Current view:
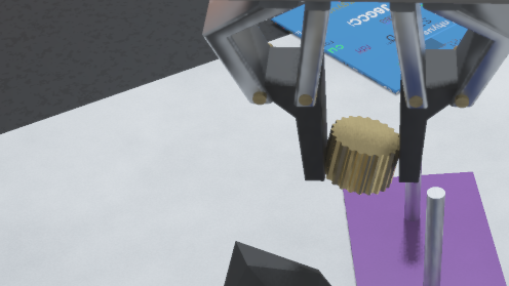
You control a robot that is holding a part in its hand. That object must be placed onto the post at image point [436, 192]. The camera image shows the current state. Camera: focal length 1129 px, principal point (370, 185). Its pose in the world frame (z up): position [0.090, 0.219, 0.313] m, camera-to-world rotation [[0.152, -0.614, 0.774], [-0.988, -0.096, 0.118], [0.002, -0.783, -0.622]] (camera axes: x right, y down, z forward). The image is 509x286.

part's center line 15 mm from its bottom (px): (366, 139)
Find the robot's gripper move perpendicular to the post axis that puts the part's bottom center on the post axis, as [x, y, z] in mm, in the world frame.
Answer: [0.0, -29.0, 0.0]
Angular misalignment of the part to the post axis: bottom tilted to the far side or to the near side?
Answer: near side
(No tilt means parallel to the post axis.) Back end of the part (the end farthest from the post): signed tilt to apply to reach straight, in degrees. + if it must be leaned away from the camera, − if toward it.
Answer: -5°
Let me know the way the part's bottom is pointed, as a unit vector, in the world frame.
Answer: [-0.11, 0.21, -0.97]
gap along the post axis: 0.0052 m
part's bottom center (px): (356, 173)
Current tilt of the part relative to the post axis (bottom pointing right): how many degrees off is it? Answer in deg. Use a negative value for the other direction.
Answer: -13
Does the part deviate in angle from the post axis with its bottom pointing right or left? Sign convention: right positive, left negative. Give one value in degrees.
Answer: -13
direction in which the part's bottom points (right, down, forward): [-0.23, 0.81, 0.55]
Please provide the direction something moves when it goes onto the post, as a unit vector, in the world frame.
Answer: [0.00, 0.00, -1.00]
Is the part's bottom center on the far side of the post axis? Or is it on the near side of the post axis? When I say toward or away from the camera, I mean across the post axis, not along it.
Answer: far side
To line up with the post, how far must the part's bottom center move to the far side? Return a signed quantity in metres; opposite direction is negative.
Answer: -0.0035
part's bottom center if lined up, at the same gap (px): (436, 181)
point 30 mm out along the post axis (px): (439, 124)
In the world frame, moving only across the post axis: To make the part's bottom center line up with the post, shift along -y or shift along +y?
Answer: -y
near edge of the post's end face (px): (436, 198)
